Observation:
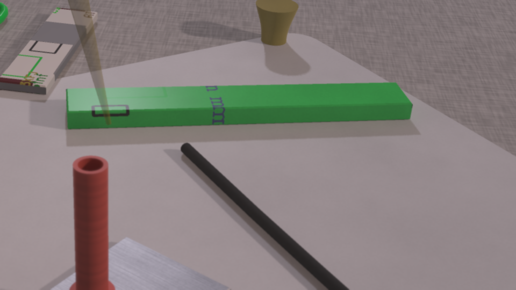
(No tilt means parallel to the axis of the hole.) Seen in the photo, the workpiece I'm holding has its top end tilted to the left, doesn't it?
Yes
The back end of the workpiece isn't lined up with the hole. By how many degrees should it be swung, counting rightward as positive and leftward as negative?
+13.0°
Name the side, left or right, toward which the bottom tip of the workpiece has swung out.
right
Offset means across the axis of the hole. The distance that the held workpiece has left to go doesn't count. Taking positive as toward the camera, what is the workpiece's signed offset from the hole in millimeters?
+6.9 mm
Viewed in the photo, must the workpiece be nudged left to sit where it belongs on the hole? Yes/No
Yes
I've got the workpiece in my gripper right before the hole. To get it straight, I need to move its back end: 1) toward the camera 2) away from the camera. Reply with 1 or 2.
1
